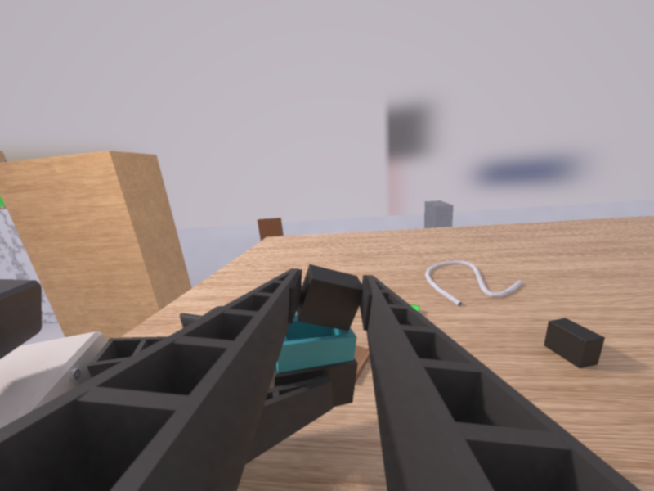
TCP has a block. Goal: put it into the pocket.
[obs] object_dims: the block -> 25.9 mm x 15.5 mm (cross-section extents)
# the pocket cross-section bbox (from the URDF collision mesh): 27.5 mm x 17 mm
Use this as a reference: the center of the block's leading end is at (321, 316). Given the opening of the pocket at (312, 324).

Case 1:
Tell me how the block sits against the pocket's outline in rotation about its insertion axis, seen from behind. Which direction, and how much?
Clockwise, 8 degrees
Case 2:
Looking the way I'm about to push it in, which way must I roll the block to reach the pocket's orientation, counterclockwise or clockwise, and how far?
Counterclockwise, 8°.
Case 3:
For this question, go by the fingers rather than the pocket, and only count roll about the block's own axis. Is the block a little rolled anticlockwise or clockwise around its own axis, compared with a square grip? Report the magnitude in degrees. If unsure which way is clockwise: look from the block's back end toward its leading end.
12 degrees anticlockwise
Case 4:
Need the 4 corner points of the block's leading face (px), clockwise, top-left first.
(296, 303), (342, 312), (348, 331), (297, 321)
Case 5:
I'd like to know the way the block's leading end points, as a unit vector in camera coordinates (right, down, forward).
[-0.32, 0.90, 0.30]
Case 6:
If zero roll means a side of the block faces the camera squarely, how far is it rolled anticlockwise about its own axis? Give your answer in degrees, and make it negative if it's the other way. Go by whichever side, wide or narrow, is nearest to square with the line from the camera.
19
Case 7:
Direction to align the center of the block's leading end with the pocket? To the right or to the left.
left
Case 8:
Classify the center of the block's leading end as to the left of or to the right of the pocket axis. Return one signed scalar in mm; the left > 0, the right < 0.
-4
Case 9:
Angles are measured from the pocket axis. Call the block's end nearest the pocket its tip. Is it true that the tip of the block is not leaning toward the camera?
Yes
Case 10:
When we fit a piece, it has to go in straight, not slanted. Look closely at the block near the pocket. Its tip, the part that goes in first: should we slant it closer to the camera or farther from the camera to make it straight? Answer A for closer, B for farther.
A
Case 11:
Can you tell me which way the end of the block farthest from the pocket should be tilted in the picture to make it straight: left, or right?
Left
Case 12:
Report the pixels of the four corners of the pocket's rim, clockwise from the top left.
(282, 318), (332, 313), (344, 331), (287, 338)
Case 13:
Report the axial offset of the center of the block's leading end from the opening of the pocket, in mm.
4
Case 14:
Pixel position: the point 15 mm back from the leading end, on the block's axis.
(331, 291)
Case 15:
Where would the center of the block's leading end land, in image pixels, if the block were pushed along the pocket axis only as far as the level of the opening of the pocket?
(320, 324)
